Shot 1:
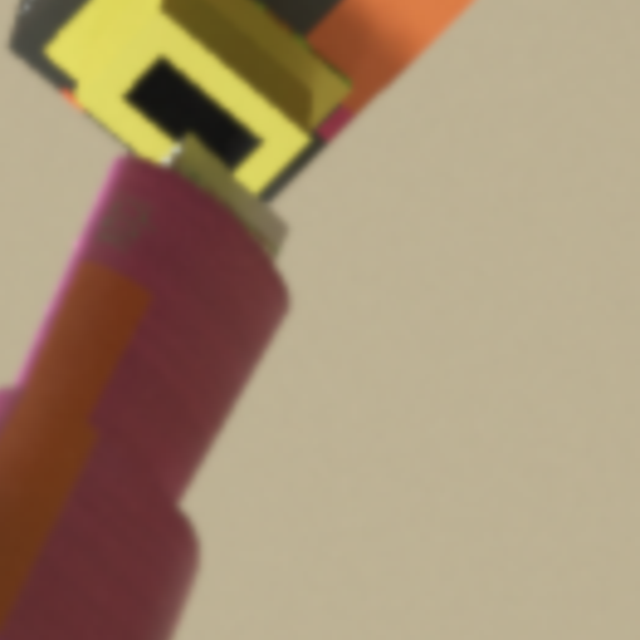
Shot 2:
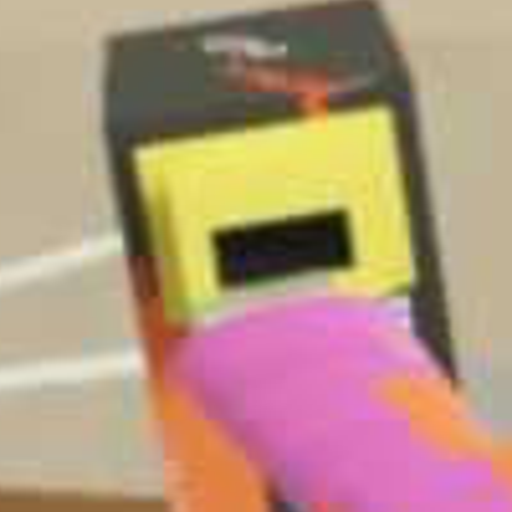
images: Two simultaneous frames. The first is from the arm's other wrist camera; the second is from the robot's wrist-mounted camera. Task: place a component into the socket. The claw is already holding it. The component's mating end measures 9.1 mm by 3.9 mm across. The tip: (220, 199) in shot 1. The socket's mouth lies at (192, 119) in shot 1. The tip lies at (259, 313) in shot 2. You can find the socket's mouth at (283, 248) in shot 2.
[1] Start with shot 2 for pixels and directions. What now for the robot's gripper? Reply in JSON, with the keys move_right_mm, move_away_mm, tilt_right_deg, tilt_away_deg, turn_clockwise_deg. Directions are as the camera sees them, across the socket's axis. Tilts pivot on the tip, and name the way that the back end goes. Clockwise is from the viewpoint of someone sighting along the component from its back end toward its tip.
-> {"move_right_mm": 2.3, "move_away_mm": -1.1, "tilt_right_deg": -9, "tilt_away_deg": 0, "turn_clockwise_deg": 1}
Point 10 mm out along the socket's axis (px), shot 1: (184, 182)
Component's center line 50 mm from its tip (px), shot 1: (55, 527)
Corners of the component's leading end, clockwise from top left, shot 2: (189, 301), (318, 271), (328, 325), (199, 355)
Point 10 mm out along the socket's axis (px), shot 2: (291, 288)
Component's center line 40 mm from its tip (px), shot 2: (413, 498)
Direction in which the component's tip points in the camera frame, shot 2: [-0.28, -0.22, 0.93]
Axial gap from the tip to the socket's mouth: 11 mm
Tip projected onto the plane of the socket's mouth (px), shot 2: (252, 269)
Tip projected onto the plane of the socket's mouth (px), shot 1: (227, 130)

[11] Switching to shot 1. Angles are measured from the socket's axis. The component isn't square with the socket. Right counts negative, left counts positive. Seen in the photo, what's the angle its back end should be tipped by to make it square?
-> -8°

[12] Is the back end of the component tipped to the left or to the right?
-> left
